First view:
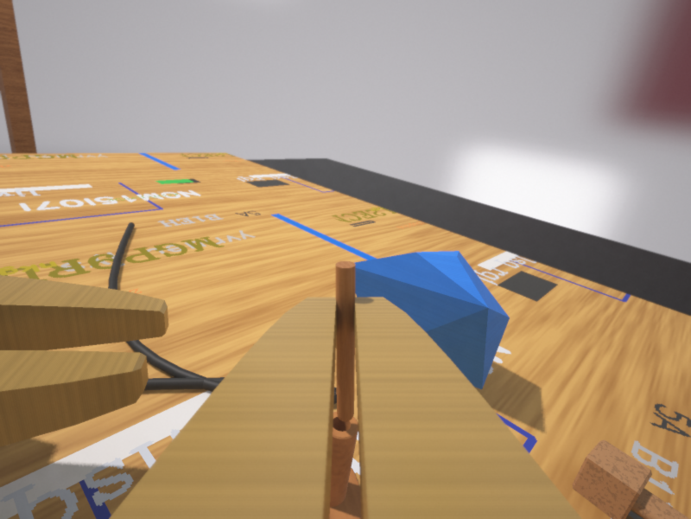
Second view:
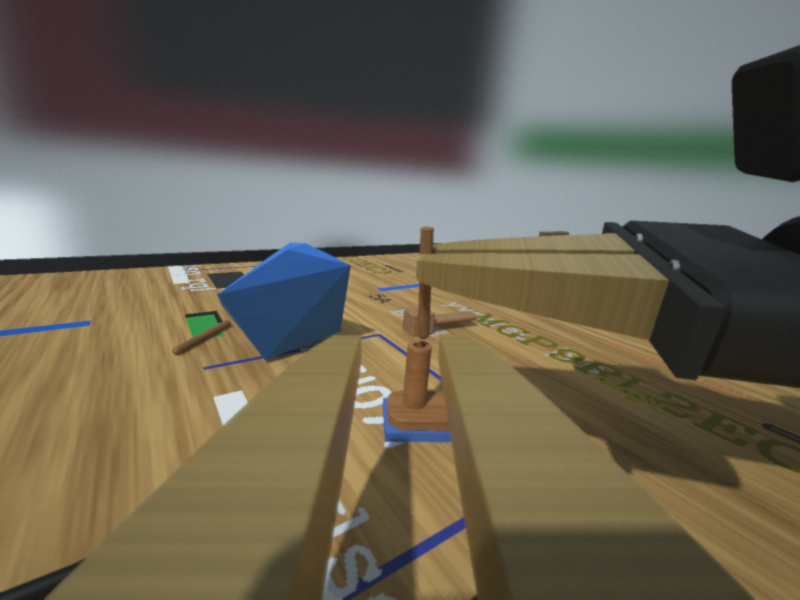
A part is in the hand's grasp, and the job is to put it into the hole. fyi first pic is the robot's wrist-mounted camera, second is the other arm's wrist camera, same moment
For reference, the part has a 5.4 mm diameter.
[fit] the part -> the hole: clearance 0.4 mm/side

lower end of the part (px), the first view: (345, 419)
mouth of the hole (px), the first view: (341, 423)
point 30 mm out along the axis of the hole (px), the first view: (354, 345)
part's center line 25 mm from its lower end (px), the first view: (345, 350)
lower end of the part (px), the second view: (423, 338)
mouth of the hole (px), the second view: (419, 345)
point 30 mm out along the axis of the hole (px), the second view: (426, 283)
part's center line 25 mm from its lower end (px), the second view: (425, 288)
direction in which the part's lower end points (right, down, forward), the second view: [0.00, 0.91, 0.42]
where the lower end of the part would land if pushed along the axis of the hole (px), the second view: (422, 344)
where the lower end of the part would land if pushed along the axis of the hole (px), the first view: (344, 426)
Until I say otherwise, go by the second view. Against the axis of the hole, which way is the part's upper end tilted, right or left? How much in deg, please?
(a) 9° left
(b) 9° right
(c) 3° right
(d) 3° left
d
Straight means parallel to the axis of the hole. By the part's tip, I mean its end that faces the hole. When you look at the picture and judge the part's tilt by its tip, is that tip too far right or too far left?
The tip is too far right.
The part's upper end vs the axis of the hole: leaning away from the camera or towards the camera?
towards
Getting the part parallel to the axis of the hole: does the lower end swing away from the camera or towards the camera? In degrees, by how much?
7° towards
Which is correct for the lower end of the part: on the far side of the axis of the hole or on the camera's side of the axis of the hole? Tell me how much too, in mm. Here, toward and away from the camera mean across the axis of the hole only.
1 mm to the far side
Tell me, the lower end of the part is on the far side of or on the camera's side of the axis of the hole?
far side
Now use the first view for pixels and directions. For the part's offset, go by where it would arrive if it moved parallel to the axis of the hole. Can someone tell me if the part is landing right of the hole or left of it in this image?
It's landing right of it.
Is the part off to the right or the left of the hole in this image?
The right
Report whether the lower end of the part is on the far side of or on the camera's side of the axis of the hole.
camera's side
